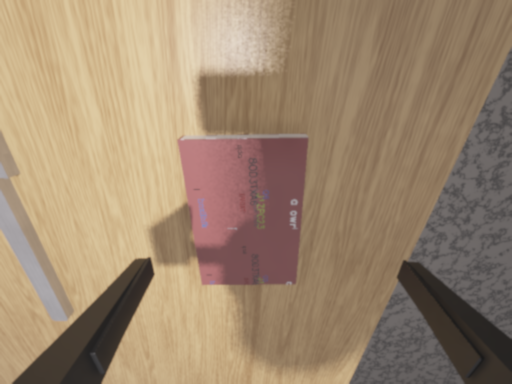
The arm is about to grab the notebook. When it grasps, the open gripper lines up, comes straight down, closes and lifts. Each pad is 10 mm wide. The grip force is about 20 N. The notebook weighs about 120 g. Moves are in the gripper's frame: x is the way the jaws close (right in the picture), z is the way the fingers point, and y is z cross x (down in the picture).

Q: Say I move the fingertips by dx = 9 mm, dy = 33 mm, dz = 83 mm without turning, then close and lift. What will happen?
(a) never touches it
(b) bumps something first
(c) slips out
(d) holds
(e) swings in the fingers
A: b

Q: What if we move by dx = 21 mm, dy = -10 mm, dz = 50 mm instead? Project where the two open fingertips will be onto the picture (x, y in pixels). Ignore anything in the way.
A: (216, 194) and (393, 196)

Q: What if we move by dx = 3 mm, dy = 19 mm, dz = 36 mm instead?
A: (187, 245) and (363, 247)
